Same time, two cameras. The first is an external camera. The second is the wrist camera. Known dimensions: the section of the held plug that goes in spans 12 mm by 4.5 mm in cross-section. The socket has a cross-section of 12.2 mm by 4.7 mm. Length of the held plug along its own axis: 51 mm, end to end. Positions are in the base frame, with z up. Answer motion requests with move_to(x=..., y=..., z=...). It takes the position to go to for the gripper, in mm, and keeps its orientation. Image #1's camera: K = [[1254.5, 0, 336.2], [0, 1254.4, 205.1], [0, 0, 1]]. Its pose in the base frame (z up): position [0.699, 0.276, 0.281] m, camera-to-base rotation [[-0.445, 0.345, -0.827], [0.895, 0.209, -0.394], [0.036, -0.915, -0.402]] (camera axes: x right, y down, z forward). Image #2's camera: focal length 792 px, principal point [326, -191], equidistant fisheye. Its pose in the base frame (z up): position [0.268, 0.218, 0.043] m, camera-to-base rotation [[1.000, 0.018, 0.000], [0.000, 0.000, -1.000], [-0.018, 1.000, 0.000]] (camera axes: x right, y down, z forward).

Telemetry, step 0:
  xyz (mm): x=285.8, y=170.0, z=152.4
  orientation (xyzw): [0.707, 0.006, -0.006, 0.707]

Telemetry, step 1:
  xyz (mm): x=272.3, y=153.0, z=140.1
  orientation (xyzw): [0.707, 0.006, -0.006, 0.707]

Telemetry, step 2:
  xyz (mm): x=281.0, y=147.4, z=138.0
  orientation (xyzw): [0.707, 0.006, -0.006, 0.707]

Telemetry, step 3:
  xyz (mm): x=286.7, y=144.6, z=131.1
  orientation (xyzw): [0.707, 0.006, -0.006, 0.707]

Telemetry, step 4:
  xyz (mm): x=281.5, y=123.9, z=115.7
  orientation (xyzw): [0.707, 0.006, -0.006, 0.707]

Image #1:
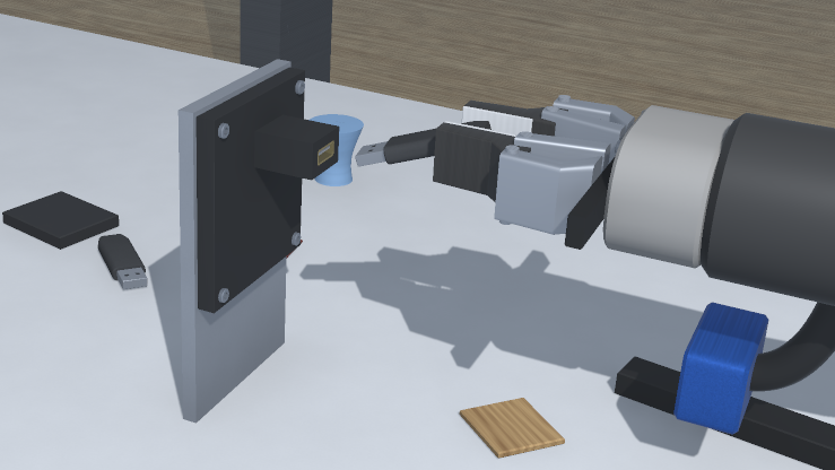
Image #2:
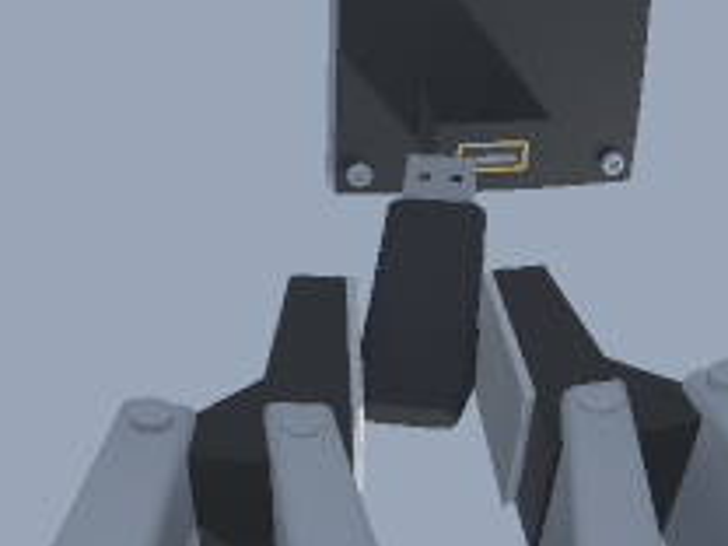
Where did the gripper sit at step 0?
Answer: x=285.8, y=170.0, z=152.4

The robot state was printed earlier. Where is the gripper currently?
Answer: x=281.5, y=123.9, z=115.7

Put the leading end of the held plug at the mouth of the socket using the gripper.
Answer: move_to(x=292.6, y=114.6, z=118.9)

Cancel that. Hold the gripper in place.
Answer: move_to(x=281.5, y=123.9, z=115.7)
